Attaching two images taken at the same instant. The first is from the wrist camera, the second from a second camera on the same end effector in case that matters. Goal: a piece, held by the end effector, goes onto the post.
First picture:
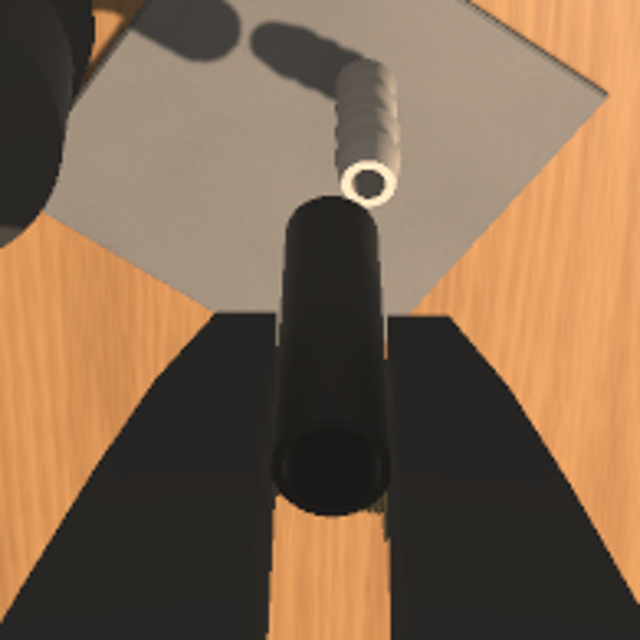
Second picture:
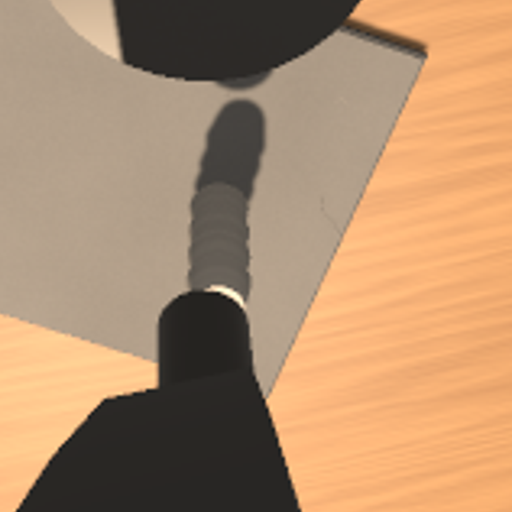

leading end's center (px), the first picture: x=331, y=234
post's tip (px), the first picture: x=368, y=184
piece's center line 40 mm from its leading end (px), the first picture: x=331, y=440
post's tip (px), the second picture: x=218, y=309
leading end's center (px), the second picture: x=203, y=327
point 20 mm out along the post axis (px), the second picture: x=218, y=396
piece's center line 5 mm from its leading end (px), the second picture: x=204, y=349
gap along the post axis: 11.4 mm
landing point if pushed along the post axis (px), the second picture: x=204, y=281
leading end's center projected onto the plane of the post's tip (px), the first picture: x=332, y=188

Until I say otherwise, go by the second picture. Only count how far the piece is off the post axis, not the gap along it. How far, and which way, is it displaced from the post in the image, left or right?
2.2 mm left

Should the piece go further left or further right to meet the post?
right

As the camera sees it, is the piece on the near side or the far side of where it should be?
the near side

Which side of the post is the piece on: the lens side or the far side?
the lens side

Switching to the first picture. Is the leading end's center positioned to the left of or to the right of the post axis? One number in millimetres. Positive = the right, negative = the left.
-5.2

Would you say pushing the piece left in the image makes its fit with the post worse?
Yes
